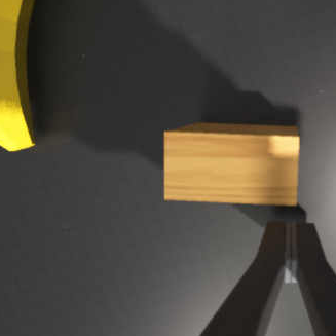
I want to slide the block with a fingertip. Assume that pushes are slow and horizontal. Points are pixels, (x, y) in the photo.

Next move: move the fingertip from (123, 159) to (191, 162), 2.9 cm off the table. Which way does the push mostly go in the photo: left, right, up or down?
right

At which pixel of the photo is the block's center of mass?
(240, 157)

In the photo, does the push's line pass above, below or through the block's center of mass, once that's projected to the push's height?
Through it

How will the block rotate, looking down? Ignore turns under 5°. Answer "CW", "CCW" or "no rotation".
no rotation
